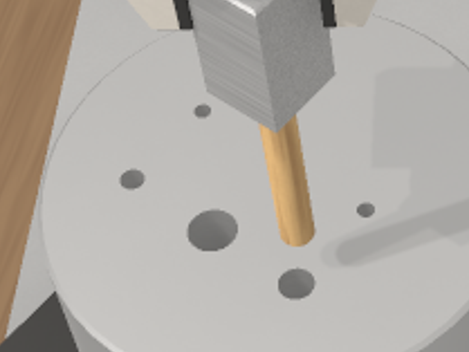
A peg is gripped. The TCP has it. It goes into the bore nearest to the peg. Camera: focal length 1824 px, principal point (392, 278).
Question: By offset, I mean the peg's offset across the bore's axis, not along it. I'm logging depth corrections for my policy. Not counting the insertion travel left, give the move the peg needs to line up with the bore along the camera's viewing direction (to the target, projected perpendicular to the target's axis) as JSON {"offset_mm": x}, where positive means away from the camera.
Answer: {"offset_mm": -3}
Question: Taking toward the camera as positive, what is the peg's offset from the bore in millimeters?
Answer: -3 mm
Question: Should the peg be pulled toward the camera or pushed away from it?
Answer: pulled
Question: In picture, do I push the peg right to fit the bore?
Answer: No
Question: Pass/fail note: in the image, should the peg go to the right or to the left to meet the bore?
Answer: To the left
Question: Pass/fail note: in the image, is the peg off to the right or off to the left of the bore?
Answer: Off to the right
